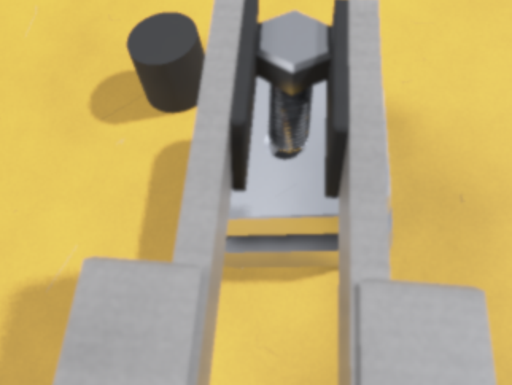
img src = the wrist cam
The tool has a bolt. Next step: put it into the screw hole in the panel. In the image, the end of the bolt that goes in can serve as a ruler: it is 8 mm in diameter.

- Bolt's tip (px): [288, 135]
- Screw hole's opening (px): [285, 142]
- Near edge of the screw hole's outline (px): [288, 156]
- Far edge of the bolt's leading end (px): [285, 120]
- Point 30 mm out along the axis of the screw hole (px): [267, 54]
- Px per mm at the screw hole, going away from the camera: 3.5
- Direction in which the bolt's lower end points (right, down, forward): [0.02, 0.67, 0.74]
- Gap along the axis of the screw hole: 23.8 mm
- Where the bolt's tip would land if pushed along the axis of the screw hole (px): [301, 201]
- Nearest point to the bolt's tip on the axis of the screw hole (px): [271, 74]
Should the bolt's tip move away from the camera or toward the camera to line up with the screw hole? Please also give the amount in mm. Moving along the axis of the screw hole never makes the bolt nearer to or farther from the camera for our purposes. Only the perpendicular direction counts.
Away, 16.4 mm
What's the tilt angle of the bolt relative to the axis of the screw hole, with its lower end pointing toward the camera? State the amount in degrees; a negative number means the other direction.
-2
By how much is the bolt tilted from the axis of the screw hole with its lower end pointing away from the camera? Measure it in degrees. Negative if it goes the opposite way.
2
